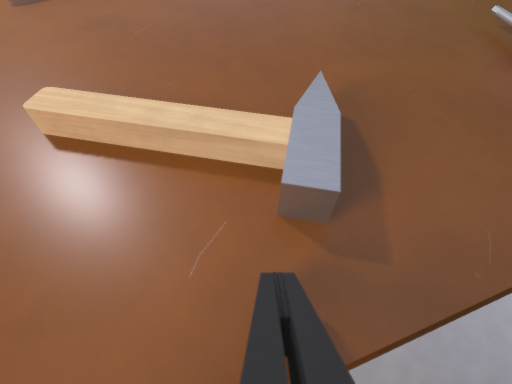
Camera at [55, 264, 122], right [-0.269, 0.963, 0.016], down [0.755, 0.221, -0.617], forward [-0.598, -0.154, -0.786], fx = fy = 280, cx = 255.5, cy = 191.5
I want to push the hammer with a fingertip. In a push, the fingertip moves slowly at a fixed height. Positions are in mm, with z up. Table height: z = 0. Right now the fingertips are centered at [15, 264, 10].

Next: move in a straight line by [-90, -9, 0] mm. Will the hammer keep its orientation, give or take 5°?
Yes

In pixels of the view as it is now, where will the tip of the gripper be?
[296, 139]

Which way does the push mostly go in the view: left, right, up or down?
up

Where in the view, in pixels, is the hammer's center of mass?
[295, 144]
